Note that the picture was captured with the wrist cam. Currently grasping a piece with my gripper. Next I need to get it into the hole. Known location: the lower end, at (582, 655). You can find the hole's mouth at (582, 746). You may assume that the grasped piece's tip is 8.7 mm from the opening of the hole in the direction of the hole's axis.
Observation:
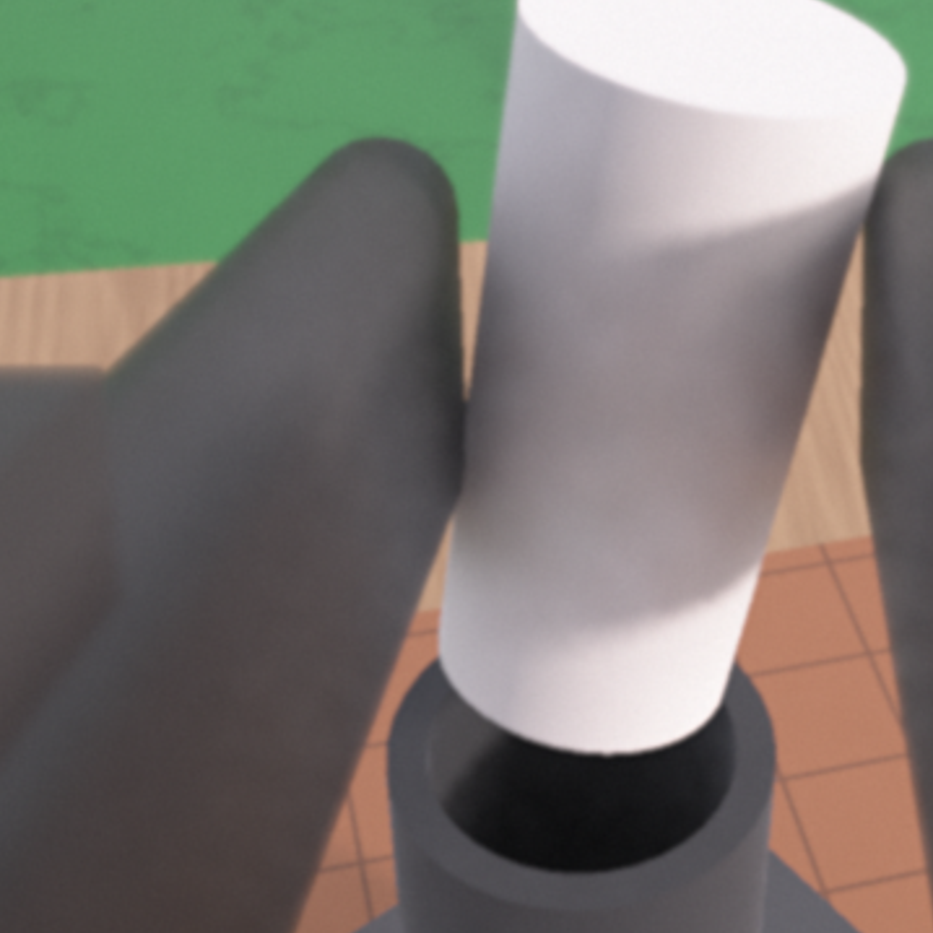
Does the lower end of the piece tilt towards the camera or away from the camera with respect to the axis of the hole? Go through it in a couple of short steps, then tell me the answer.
Lower end at (582, 655)
30 mm back along its center line: (671, 233)
If it were straight, that would be at (582, 276)
The difference has a component of 55.4 px away from the camera
At about 10.92 px/mm, that's 55.4 / 10.92 = 5.1 mm
Its tail end leans asin(5.1 / 30) = 10° that way, so its lower end points towards the camera
Final answer: Towards
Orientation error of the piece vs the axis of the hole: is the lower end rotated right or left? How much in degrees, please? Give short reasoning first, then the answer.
Lower end at (582, 655)
30 mm back along its center line: (671, 233)
If it were straight, that would be at (582, 276)
The difference has a component of 90.9 px right
At about 18.23 px/mm, that's 90.9 / 18.23 = 5.0 mm
Its tail end leans asin(5.0 / 30) = 10° that way, so its lower end points left
Final answer: Left, 10 degrees
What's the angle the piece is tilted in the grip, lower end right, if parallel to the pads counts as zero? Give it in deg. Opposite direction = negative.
-12
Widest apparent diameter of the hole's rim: 311 px
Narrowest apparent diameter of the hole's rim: 241 px
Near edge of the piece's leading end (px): (586, 750)
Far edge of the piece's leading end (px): (578, 571)
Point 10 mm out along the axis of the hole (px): (582, 641)
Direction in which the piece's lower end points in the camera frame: [-0.20, 0.86, 0.47]
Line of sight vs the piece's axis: 53 degrees
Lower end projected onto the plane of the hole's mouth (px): (582, 746)
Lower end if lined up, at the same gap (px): (582, 655)
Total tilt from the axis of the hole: 14 degrees
